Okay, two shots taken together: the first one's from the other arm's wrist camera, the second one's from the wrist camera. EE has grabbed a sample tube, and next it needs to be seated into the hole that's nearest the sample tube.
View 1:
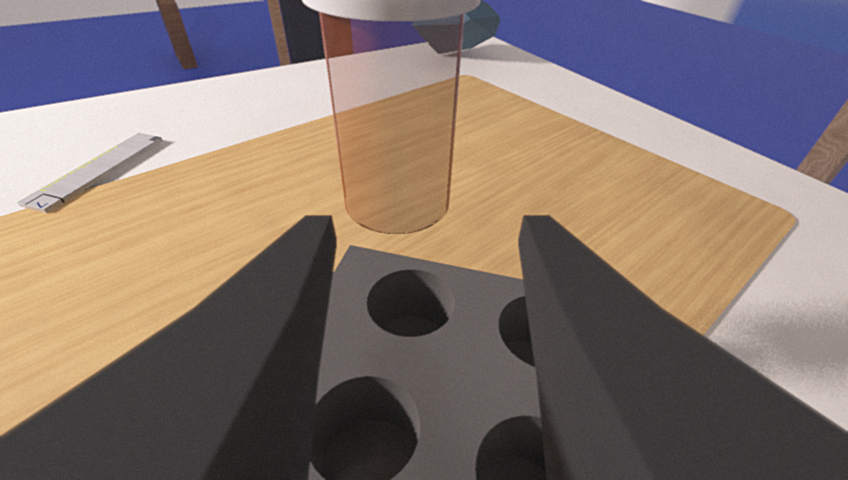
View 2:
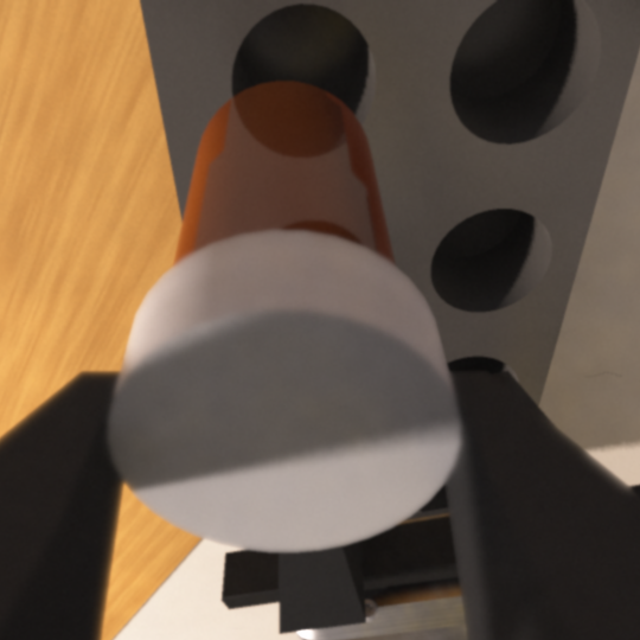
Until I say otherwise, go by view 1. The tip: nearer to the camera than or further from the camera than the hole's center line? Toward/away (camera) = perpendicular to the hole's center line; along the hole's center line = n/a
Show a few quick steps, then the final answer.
View 1: tip at (397, 203), hole at (410, 300)
View 2: tip at (284, 171), hole at (303, 86)
Let g be the gap along the axis, d the offset away from view 1's camera, and s the offset to the right in view 1
s ≈ -3.6 mm
In view 1 it looks 26.8 mm out along the axis: 0.64 g + 0.76 d + 0.02 s = 26.8
In view 2 it looks 12.2 mm out along the axis: 0.32 g - 0.91 d - 0.27 s = 12.2
Solving: g = 40.0 mm, d = 1.7 mm
Final answer: Further
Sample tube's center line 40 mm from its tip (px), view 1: (393, 50)
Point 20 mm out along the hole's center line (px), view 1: (410, 258)
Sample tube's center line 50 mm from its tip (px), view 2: (284, 370)
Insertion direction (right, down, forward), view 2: [0.00, -0.71, 0.70]
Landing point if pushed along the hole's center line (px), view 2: (284, 86)
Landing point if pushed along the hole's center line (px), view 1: (399, 297)
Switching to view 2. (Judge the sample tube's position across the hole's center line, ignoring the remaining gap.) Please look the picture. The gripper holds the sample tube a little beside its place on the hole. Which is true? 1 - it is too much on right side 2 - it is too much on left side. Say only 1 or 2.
2
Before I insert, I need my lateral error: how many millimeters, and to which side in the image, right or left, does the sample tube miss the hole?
4.0 mm, left
